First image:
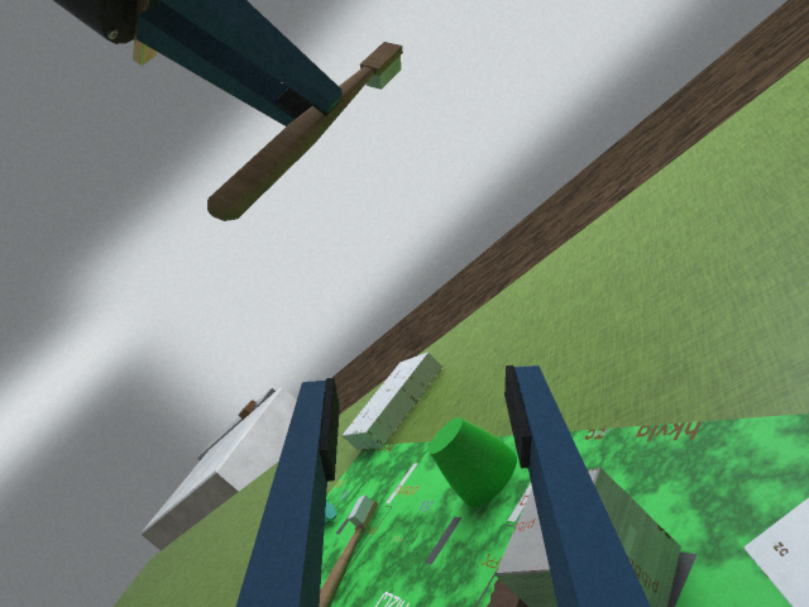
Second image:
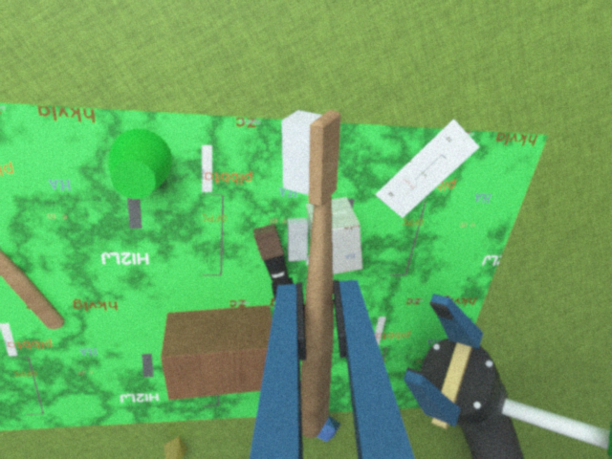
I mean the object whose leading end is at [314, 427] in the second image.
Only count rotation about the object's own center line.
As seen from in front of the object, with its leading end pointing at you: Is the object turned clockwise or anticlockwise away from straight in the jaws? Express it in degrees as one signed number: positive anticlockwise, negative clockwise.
30
